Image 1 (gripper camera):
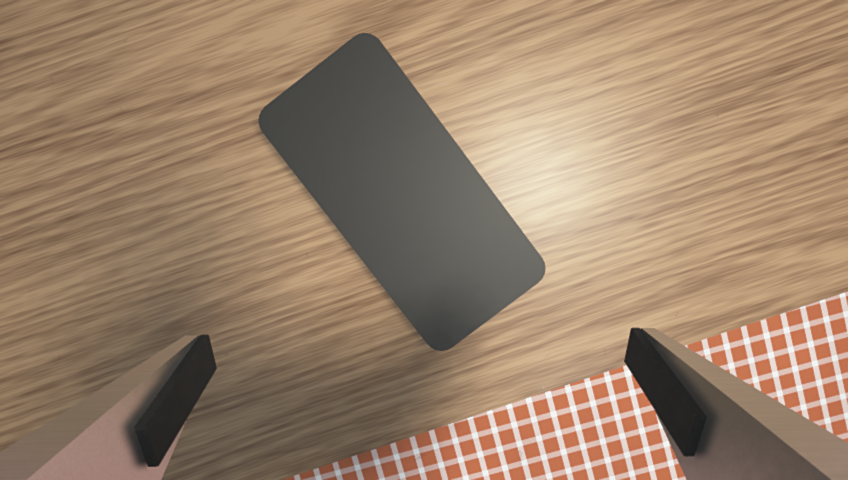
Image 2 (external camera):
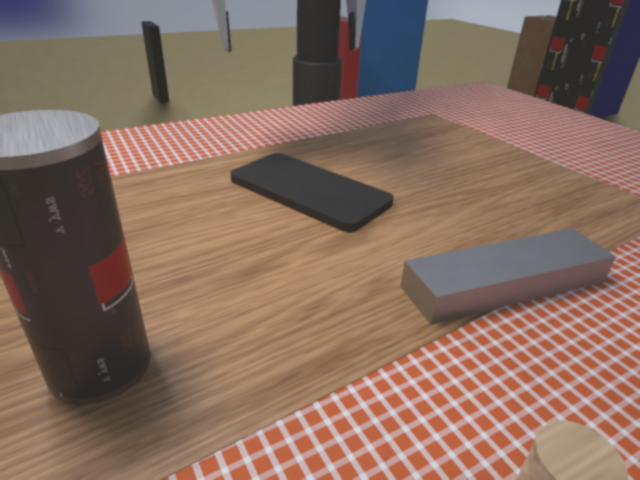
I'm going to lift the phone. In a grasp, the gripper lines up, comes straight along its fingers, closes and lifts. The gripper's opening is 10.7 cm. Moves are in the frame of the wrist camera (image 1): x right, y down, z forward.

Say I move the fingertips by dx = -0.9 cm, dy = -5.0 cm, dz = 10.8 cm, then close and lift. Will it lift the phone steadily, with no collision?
No

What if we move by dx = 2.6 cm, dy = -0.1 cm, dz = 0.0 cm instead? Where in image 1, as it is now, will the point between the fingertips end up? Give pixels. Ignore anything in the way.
(522, 342)

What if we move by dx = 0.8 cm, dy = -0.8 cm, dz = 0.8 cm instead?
(451, 313)

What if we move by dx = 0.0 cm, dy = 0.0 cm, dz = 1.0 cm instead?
(421, 339)

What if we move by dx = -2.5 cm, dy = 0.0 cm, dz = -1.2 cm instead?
(315, 359)
